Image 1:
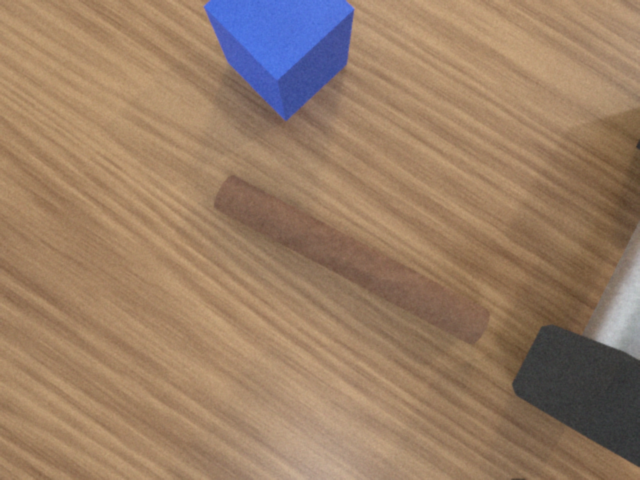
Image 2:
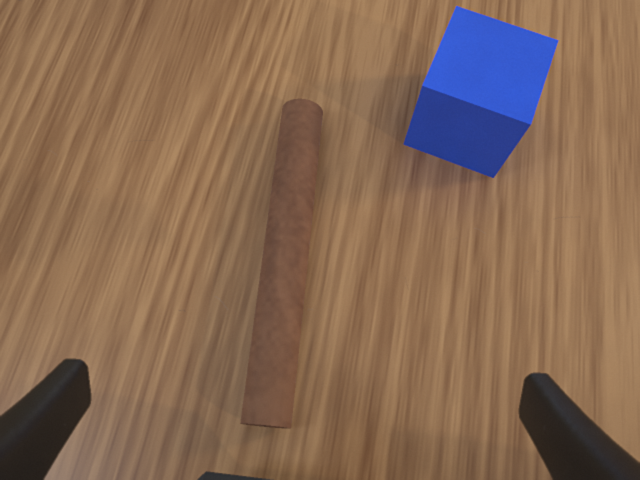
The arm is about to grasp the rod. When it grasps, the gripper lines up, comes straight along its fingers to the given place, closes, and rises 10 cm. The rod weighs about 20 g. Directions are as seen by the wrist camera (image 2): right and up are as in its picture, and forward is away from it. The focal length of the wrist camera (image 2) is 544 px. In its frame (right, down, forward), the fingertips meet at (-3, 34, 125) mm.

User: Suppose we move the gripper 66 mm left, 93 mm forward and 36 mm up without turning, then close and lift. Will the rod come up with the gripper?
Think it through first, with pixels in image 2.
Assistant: Open fingertips: (23, 230) and (271, 239)
Their height above the table: 8 mm
Way in: a finger hits the rod at (278, 270).
Answer: No
